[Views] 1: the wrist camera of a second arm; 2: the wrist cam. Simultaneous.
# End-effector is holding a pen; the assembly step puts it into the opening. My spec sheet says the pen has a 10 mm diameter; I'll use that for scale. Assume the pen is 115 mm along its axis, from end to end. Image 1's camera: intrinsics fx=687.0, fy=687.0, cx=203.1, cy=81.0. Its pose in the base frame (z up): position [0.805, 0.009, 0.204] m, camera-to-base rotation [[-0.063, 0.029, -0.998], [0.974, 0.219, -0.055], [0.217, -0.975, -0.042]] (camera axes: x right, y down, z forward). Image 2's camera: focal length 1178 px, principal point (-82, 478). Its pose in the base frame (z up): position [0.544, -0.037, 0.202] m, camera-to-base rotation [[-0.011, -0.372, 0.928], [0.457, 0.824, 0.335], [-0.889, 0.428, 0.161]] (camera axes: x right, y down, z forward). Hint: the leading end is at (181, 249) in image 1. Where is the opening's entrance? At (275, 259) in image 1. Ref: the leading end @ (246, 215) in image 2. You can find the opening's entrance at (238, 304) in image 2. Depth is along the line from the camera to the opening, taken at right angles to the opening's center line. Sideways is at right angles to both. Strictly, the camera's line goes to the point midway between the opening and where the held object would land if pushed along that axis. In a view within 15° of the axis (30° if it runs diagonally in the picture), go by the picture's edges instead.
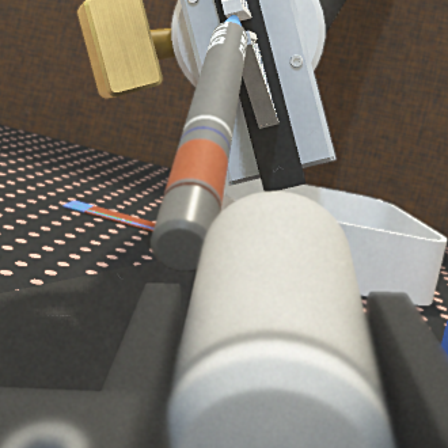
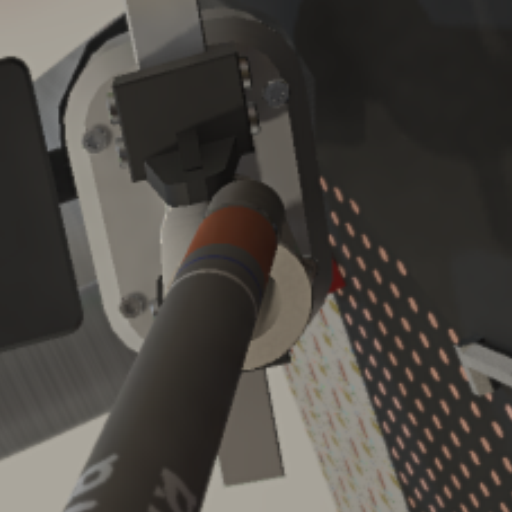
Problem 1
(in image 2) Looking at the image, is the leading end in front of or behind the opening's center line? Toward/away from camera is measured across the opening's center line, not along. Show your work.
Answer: Image 2: leading end at (246, 215), opening at (238, 304)
Image 1: leading end at (181, 249), opening at (275, 259)
Let g be the gap along the axis, d the offset away from image 2's camera, and s the offset to the right in image 2
s ≈ 4.0 mm
In image 2 it looks -11.1 mm out along the axis: 0.33 g + 0.94 d - 0.03 s = -11.1
In image 1 it looks 1.0 mm out along the axis: 0.46 g - 0.09 d - 0.88 s = 1.0
Solving: g = 7.1 mm, d = -14.2 mm
So: in front

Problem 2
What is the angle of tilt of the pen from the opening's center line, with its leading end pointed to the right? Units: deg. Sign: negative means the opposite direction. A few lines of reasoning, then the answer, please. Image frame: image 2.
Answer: Leading end at (246, 215)
50 mm back along its center line: (187, 371)
If it were straight, that would be at (289, 349)
The difference has a component of 104.4 px to the left
At about 10.85 px/mm, that's 104.4 / 10.85 = 9.6 mm
Its rear end leans asin(9.6 / 50) = 11° that way, so its leading end points to the right
So: 11

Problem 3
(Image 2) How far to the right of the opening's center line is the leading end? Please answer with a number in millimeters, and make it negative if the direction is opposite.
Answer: 4.0
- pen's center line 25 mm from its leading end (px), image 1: (200, 165)
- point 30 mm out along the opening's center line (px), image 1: (276, 182)
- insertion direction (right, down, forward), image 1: [-0.10, 0.22, -0.97]
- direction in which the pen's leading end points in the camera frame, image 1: [-0.11, 0.40, -0.91]
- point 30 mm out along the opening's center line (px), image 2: (257, 384)
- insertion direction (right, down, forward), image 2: [0.16, -0.45, 0.88]
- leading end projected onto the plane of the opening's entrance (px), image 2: (242, 202)
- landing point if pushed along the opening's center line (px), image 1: (174, 272)
